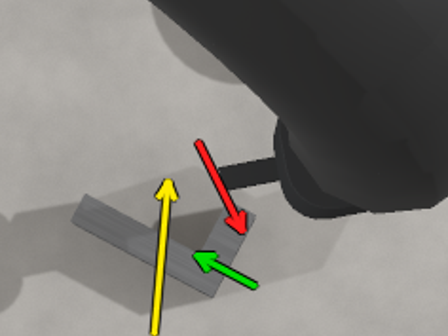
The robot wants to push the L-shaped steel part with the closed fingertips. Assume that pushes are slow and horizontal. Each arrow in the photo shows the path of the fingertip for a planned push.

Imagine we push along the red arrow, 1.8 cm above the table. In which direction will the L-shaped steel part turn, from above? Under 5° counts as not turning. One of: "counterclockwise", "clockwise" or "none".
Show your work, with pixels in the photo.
The push goes from [198, 142] to [242, 230].
In the photo, it goes mostly down.
The center of mass is at [171, 244].
The push's line passes right of the center of mass.
Pushing down, right of the center of mass, turns it clockwise.
Answer: clockwise
